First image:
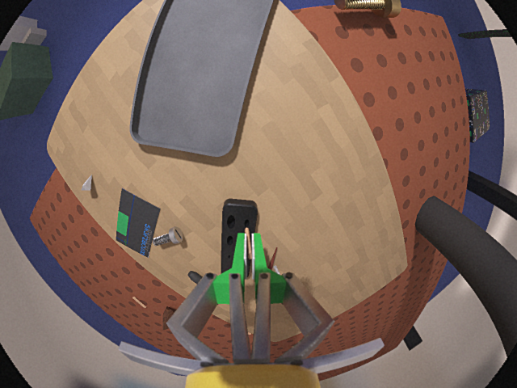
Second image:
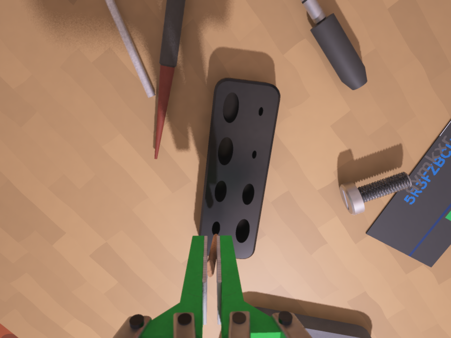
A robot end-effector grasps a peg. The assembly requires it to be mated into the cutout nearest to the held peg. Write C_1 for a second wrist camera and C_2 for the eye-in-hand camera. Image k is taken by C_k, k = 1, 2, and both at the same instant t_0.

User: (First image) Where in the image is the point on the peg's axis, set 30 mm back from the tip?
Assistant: (250, 255)

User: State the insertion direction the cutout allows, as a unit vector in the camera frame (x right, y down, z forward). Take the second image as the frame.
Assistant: [-0.03, -0.30, 0.95]

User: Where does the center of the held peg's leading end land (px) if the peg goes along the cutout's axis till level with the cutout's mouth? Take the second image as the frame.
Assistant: (216, 228)

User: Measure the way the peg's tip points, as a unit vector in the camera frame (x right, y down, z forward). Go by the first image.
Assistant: [-0.14, -0.51, 0.85]

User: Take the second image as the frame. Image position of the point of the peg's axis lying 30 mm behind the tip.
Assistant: (210, 267)

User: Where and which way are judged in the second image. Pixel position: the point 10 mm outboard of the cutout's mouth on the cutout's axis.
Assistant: (215, 237)

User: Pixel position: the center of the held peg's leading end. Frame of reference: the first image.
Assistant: (246, 231)

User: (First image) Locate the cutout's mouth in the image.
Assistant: (246, 223)

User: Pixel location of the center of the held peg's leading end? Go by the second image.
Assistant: (215, 241)

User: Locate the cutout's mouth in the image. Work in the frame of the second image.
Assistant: (216, 228)

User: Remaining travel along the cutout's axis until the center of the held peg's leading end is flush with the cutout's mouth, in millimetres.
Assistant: 13.8 mm

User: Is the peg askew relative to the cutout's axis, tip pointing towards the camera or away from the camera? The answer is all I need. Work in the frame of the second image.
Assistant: Away

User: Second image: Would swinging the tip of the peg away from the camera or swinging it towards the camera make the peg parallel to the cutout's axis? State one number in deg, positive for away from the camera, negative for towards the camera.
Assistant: -8

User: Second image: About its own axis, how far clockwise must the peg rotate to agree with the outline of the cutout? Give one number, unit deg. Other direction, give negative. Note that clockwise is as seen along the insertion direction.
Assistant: 6

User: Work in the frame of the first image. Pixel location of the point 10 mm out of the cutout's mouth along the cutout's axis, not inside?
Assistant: (246, 228)

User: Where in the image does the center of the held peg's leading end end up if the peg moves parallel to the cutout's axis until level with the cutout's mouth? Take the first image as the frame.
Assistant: (246, 223)

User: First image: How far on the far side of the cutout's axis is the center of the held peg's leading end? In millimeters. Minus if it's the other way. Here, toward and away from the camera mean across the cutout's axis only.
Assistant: -0.1
